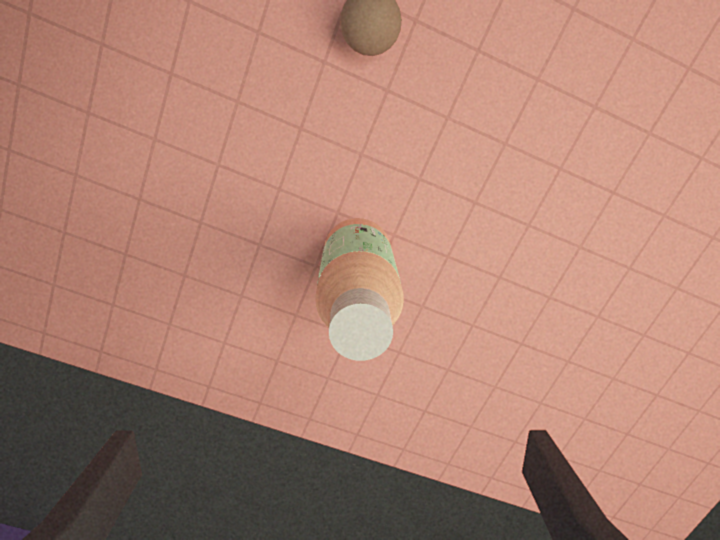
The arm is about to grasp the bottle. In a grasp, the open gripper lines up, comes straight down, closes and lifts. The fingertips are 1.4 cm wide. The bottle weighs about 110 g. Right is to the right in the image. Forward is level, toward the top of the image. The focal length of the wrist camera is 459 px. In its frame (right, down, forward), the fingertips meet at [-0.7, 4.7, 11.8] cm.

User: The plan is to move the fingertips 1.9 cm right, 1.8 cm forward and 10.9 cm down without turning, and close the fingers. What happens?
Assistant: The fingers miss it, and close on air.

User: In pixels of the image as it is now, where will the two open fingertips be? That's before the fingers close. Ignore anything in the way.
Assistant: [274, 250] and [486, 251]

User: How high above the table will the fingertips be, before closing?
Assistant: 9.0 cm

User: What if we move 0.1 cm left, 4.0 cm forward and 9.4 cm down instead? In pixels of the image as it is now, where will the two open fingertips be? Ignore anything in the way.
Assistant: [216, 212] and [454, 214]

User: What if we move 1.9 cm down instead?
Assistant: [166, 406] and [502, 406]

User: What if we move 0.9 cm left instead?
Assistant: [102, 453] and [490, 452]

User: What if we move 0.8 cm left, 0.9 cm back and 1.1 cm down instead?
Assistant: [131, 450] and [480, 449]
